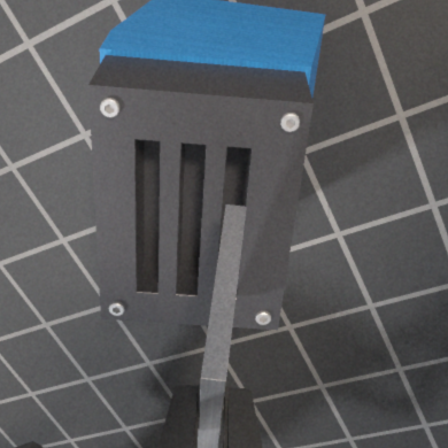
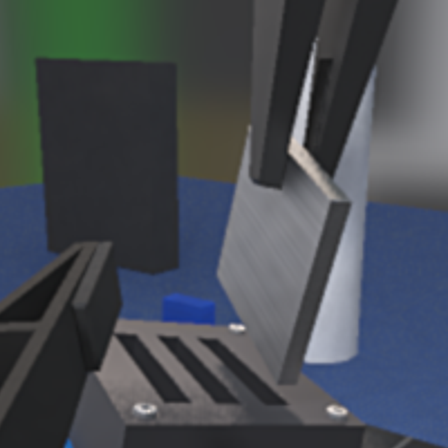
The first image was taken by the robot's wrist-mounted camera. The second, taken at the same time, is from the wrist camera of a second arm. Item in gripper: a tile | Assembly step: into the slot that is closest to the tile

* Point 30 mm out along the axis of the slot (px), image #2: (258, 261)
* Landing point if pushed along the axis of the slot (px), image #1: (230, 240)
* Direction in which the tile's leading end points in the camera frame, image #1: [0.09, -0.78, 0.62]
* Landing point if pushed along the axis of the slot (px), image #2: (244, 373)
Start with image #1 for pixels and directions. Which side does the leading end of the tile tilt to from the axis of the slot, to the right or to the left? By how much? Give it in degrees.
5.0° right
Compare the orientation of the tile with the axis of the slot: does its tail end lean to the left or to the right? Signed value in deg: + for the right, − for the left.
-5.0
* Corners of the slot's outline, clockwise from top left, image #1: (227, 147), (251, 148), (236, 298), (215, 297)
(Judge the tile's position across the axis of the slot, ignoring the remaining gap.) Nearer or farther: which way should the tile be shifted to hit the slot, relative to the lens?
Nearer
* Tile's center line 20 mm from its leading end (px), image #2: (270, 260)
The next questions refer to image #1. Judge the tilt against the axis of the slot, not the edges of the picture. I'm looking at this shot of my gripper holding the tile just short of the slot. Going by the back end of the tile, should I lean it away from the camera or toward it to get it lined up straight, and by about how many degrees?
Toward the camera, 16.9°
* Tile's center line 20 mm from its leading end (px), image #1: (222, 325)
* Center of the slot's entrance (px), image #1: (232, 228)
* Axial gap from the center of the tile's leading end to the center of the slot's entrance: 13.3 mm
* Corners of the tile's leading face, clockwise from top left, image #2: (216, 275), (233, 276), (296, 385), (276, 386)
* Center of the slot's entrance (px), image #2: (239, 367)
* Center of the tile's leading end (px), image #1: (230, 265)
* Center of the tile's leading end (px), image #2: (253, 325)
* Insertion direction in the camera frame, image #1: [-0.01, -0.57, 0.82]
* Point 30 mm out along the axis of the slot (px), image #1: (231, 290)
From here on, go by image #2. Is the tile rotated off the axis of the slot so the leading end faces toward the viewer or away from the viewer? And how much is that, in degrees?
17.3° away
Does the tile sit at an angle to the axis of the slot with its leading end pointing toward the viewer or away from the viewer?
Away
